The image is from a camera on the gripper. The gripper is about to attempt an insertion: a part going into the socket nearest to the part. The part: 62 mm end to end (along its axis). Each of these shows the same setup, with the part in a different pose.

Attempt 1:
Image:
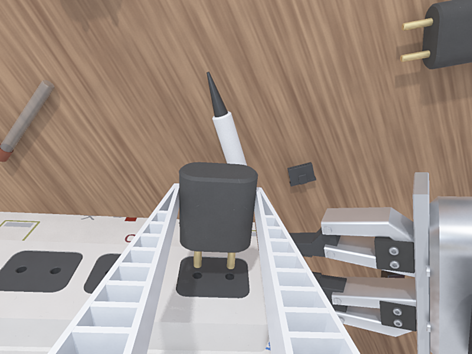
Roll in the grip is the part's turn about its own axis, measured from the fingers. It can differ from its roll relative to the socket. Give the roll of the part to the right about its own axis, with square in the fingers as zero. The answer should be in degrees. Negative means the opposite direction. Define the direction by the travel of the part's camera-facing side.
0
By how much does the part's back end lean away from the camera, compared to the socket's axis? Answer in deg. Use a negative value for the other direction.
0

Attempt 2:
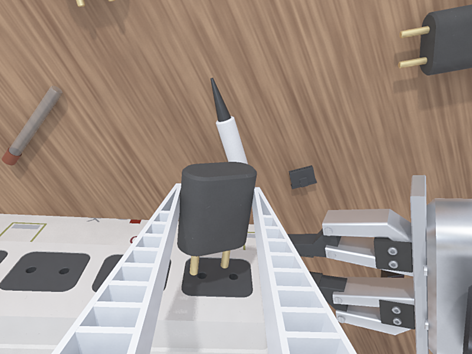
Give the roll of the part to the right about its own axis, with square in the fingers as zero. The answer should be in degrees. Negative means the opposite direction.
26
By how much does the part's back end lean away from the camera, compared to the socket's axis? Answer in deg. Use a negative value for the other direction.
4

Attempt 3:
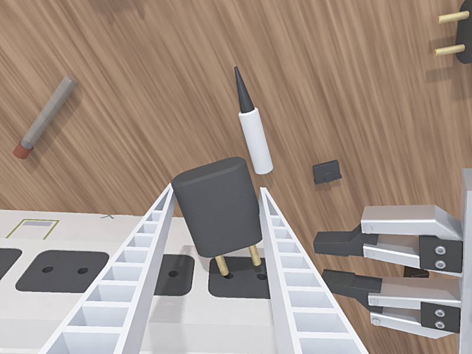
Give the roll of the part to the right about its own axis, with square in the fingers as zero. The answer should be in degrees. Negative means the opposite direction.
4
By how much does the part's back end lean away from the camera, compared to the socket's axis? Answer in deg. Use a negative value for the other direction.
4

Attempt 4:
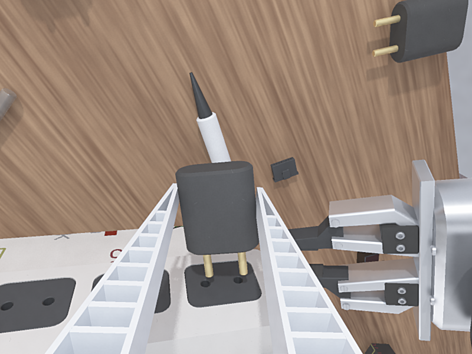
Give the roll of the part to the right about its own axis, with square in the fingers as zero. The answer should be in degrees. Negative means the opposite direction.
-4
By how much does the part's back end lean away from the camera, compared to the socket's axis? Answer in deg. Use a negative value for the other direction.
11
